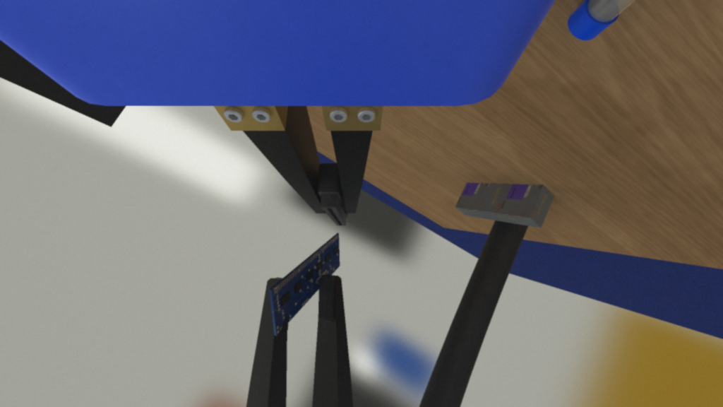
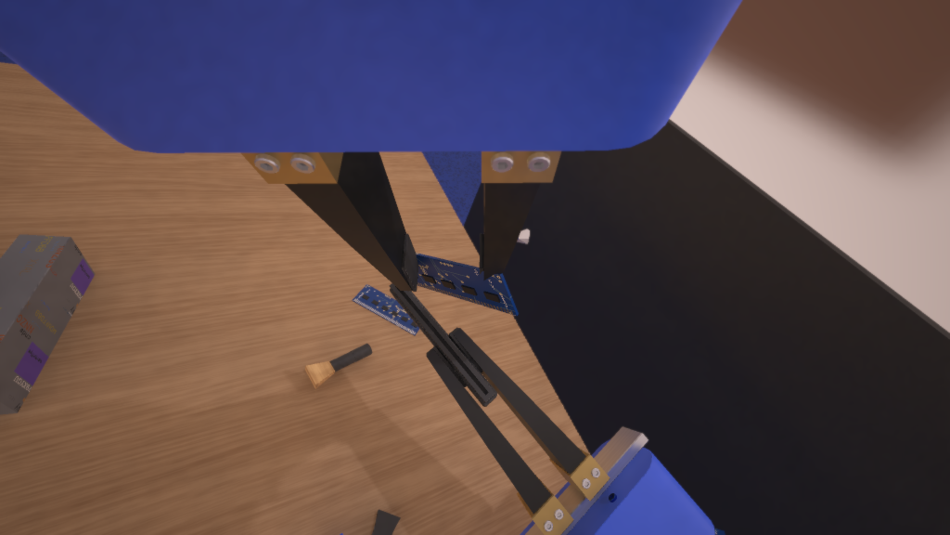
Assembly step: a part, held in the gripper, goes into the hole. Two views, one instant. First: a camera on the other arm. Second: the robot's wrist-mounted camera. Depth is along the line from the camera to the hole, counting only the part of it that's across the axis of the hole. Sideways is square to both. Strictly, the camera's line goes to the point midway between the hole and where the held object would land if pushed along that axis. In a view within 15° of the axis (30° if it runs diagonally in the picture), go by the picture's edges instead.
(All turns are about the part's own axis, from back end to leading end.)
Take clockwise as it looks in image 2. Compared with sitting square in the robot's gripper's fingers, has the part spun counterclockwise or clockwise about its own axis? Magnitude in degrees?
Clockwise, 31.0°
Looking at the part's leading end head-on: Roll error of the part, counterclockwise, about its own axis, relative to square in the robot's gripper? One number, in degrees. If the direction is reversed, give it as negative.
31.0
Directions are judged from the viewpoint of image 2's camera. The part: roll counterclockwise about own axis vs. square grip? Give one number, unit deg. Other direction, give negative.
-31.0
